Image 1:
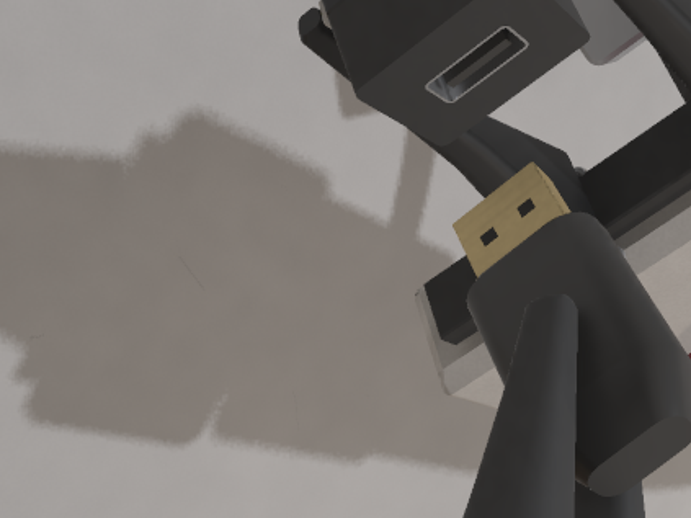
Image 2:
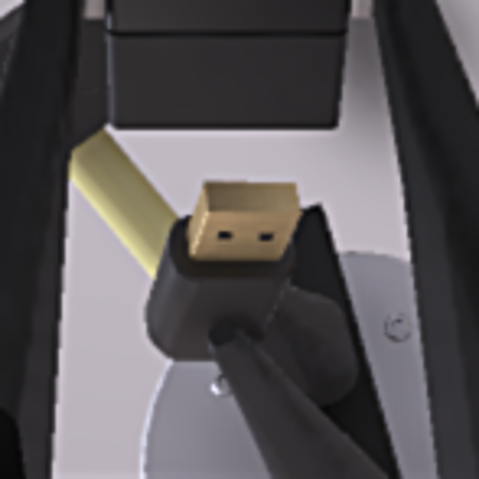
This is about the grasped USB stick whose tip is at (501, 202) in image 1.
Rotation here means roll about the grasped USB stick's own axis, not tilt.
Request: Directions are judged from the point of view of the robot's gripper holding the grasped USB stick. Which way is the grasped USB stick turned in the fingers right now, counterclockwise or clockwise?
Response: counterclockwise

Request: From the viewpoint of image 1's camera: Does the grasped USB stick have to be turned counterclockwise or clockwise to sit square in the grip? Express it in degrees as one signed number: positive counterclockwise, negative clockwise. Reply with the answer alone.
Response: -5
